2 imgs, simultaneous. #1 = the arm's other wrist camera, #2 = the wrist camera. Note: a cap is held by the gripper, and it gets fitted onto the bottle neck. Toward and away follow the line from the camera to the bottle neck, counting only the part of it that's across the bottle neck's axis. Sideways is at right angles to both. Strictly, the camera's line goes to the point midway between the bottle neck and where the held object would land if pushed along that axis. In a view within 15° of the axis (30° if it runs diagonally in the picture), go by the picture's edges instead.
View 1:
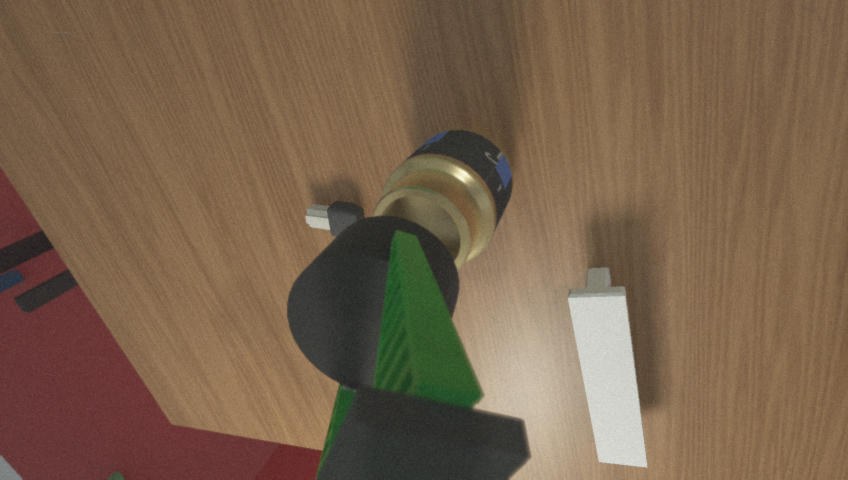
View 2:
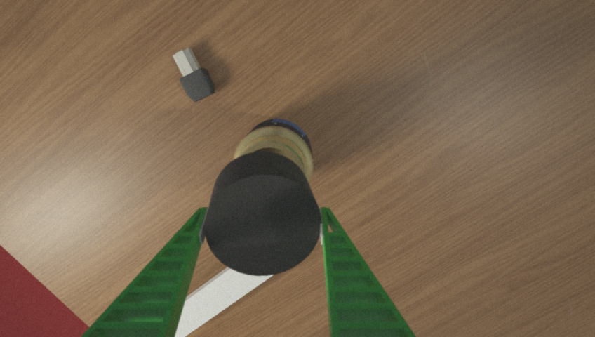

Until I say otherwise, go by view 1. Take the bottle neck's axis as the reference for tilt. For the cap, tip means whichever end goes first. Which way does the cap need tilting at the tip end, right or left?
Right

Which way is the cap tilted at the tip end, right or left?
Left

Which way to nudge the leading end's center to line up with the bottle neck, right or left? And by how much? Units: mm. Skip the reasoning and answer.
1.5 mm left

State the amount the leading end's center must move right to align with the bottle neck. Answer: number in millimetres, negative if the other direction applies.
-1.5

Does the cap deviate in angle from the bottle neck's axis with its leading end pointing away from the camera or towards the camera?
away

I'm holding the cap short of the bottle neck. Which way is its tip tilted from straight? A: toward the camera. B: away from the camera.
B

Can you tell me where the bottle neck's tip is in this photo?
(418, 236)

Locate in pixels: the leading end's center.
(391, 279)

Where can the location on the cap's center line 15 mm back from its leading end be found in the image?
(377, 303)

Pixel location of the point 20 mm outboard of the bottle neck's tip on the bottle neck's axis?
(398, 263)

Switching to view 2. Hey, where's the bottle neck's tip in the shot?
(269, 176)

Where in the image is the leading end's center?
(262, 196)

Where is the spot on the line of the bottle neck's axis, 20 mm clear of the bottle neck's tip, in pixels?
(265, 188)

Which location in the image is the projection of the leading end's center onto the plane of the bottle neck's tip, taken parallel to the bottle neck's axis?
(268, 179)

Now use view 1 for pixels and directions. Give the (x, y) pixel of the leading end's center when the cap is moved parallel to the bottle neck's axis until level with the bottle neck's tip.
(421, 239)

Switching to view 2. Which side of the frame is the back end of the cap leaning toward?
Right

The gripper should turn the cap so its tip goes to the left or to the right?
So the tip goes to the right.
